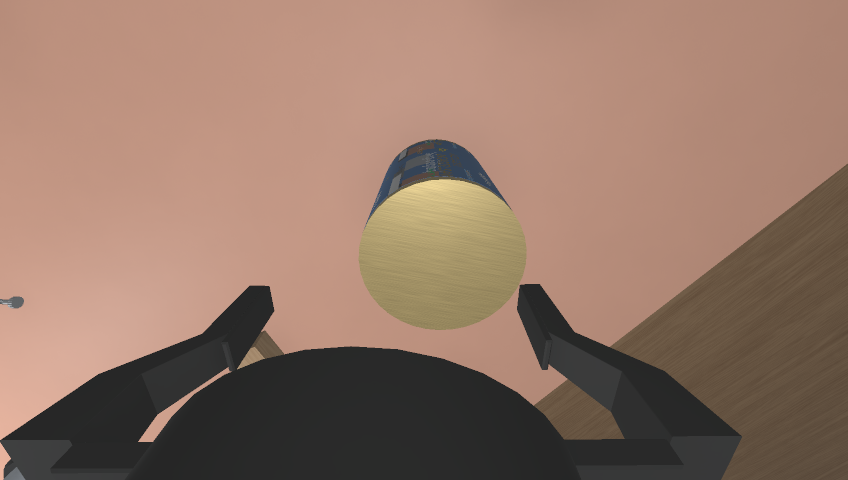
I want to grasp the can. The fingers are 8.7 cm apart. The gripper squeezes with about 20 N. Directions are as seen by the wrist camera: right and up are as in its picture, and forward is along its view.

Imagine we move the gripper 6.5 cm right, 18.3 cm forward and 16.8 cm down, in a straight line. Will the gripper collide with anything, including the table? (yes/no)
no

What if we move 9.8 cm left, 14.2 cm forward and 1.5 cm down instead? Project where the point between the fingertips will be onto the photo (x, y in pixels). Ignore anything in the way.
(279, 288)

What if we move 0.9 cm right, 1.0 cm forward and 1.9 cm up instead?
(419, 244)

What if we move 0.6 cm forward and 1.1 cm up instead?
(396, 265)

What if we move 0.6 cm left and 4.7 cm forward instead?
(390, 282)
